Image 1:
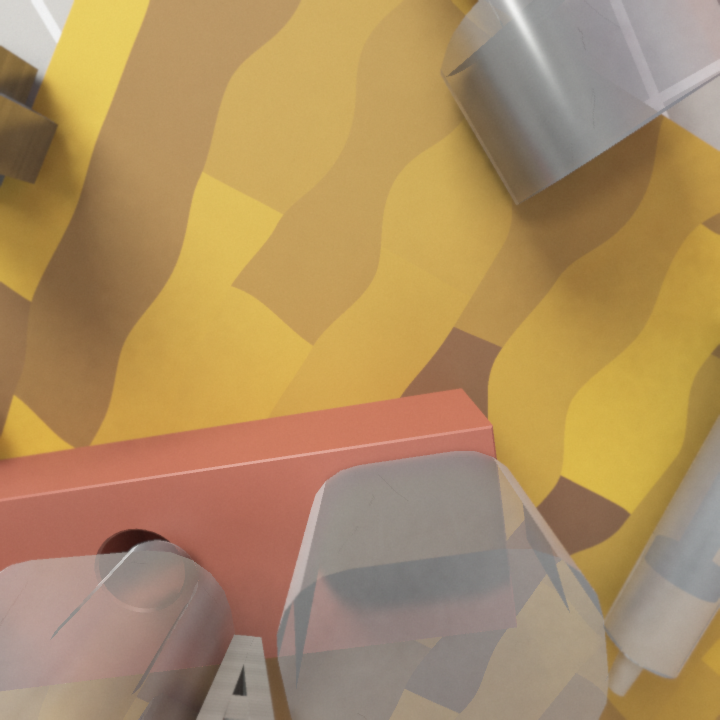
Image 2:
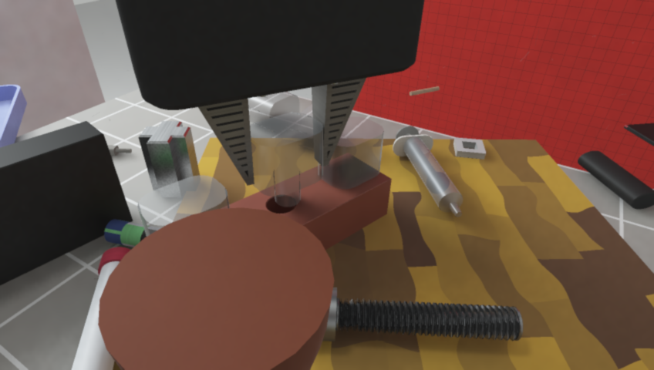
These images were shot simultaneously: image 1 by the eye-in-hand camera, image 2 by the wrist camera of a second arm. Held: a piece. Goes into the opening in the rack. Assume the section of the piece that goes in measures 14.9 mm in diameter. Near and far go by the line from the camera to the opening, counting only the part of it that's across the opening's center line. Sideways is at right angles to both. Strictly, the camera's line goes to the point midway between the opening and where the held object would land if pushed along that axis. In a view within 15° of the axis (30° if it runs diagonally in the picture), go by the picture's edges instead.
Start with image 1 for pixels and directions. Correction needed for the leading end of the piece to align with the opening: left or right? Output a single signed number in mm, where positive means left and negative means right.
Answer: 3.5
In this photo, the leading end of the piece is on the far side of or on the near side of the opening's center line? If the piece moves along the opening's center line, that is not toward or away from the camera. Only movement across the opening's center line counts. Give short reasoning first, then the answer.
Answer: Image 1: tip at [161, 574], opening at [140, 571]
Image 2: tip at [287, 199], opening at [281, 203]
Let g be the gap along the axis, d the offset away from image 1's camera, and s the offset to the right in image 1
s ≈ 3.5 mm
In image 1 it looks -1.5 mm out along the axis: 0.68 g + 0.74 d - 0.02 s = -1.5
In image 2 it looks 2.3 mm out along the axis: 0.79 g - 0.6 d - 0.16 s = 2.3
Solving: g = 1.3 mm, d = -3.1 mm
Answer: Near side
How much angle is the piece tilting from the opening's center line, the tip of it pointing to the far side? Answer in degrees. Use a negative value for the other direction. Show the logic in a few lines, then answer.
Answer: If it were straight, the piece would be seen about 42° from end-on
It's seen about 42° from end-on
Its back end leans 42 - 42 = 0°
Answer: 0
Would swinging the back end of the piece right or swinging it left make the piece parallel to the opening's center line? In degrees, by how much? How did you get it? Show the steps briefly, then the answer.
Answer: Tip at [161, 574]
20 mm back along its center line: [96, 661]
If it were straight, that would be at [96, 661]
The difference has a component of 0.0 px left
At about 6.86 px/mm, that's 0.0 / 6.86 = 0.0 mm
Its back end leans asin(0.0 / 20) = 0° that way
Answer: 0°
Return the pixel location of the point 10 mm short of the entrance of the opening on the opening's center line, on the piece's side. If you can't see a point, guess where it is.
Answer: [110, 608]
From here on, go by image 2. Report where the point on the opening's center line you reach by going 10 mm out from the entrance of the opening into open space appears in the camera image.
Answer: [280, 190]
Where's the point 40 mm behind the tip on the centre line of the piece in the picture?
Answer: [285, 139]
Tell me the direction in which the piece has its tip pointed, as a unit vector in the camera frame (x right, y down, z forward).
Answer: [-0.01, 0.82, 0.58]
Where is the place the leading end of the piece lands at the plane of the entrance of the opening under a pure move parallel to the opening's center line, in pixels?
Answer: [287, 201]
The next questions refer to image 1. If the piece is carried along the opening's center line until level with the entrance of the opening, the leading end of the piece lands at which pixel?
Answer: [164, 570]
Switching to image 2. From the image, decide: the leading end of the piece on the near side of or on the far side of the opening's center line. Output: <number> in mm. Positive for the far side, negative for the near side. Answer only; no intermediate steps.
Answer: 2.2
